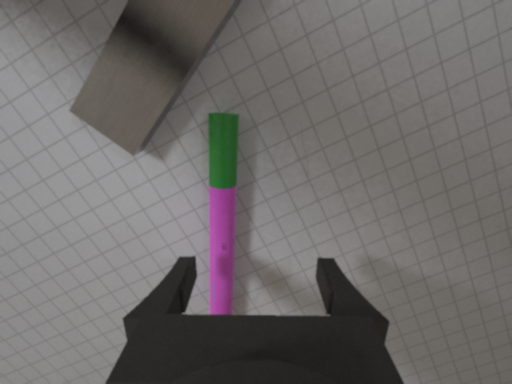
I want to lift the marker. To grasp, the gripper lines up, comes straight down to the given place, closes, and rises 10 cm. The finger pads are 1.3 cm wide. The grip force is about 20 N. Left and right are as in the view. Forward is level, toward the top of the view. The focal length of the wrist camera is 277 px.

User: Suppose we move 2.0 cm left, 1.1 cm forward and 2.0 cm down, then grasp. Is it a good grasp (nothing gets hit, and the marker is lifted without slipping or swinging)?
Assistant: No.

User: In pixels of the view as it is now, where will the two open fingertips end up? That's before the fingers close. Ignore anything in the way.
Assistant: (168, 230) and (277, 231)

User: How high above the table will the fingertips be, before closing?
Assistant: 1.4 cm

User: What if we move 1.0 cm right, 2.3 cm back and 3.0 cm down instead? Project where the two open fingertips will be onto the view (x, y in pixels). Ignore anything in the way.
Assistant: (223, 268) and (320, 269)
